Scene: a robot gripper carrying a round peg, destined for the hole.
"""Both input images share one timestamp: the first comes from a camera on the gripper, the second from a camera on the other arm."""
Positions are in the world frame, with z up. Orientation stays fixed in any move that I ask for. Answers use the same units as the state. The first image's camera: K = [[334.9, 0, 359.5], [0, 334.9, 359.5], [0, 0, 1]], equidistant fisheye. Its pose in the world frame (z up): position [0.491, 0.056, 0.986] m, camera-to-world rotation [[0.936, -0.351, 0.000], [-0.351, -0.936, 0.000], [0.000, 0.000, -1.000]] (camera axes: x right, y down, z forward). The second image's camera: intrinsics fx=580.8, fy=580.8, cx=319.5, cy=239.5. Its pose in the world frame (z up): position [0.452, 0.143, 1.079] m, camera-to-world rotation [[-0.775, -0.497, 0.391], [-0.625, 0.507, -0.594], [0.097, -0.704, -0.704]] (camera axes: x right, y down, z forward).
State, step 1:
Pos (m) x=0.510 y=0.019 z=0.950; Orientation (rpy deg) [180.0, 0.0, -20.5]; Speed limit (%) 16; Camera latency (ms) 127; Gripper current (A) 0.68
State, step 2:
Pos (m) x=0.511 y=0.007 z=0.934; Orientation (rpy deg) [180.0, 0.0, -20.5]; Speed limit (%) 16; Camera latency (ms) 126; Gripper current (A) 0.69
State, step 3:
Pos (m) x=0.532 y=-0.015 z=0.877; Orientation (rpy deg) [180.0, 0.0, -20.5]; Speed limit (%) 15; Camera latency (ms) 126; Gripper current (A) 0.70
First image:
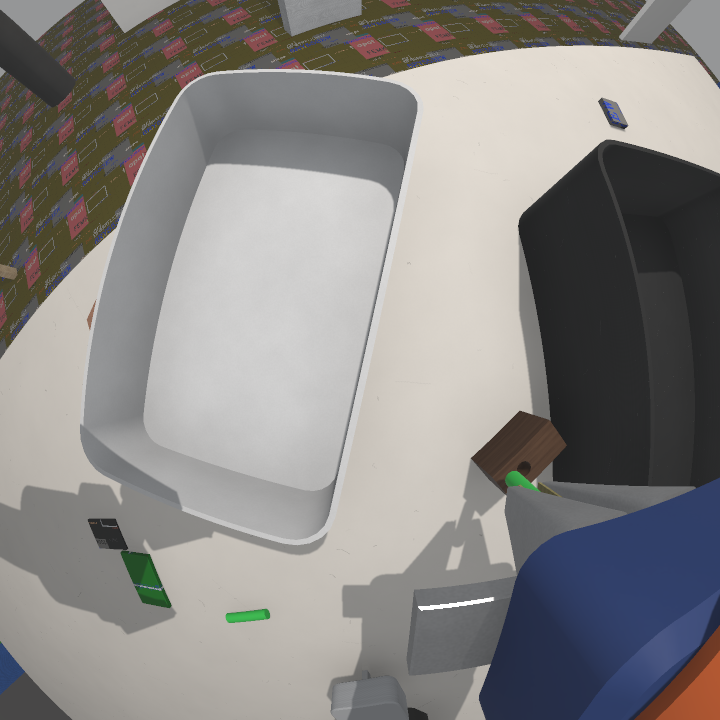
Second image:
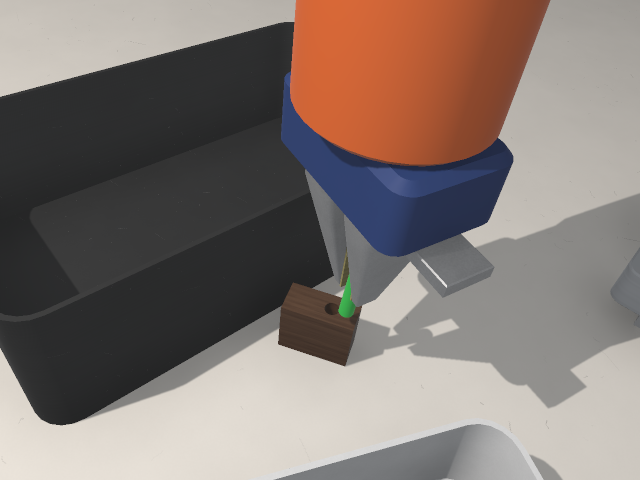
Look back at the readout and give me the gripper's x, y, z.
x=0.532 y=-0.015 z=0.877
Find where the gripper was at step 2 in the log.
x=0.511 y=0.007 z=0.934
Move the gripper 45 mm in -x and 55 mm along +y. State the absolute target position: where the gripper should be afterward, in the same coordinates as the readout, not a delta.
x=0.487 y=0.040 z=0.877
